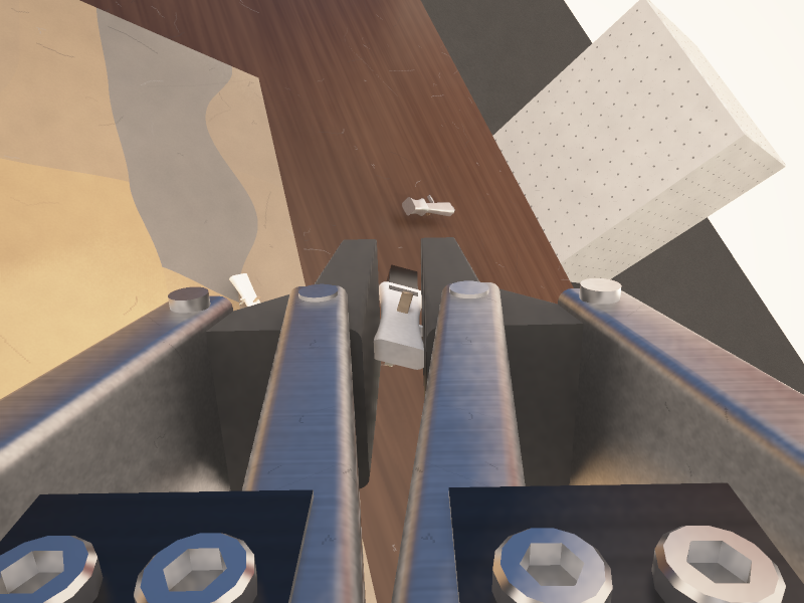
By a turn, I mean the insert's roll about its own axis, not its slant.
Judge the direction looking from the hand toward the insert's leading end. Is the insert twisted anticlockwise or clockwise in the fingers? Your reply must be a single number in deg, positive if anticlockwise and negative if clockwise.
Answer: -17
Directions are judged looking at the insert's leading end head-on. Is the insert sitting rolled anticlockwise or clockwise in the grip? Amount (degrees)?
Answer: 17° anticlockwise
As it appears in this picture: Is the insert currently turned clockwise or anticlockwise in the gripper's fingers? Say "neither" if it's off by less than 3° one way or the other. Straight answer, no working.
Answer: clockwise
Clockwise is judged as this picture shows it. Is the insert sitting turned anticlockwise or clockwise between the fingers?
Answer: clockwise
